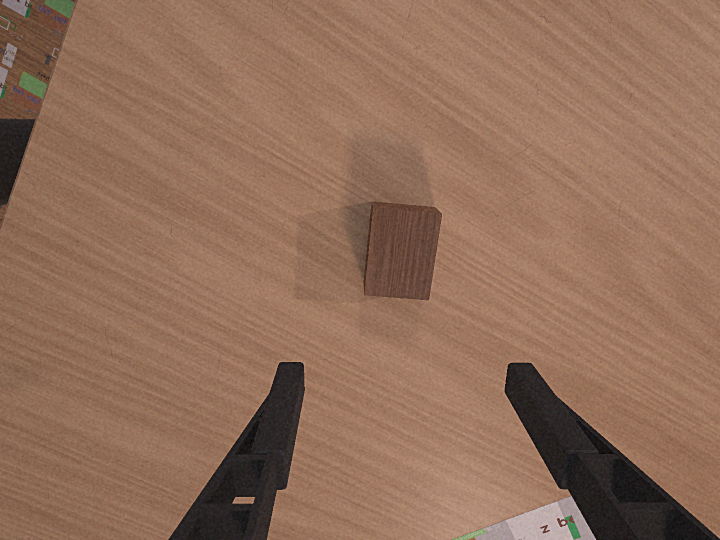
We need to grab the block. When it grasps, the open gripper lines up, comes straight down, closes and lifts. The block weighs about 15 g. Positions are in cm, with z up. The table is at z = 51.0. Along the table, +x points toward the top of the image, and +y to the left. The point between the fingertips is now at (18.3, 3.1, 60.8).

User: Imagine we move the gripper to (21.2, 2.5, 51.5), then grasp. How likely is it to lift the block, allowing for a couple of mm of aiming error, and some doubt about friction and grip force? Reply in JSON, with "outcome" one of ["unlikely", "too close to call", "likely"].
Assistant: {"outcome": "likely"}

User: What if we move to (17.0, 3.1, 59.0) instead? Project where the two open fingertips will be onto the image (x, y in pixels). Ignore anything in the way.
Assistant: (311, 381) and (485, 381)

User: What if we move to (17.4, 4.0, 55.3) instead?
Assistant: (299, 326) and (441, 326)

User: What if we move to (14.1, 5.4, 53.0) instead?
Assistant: (279, 364) and (401, 365)

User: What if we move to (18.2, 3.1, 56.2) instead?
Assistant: (316, 317) and (468, 317)

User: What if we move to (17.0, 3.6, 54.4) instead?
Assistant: (310, 326) and (446, 326)

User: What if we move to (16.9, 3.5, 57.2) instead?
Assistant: (304, 359) and (460, 359)

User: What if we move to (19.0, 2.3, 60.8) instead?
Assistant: (331, 356) and (535, 356)
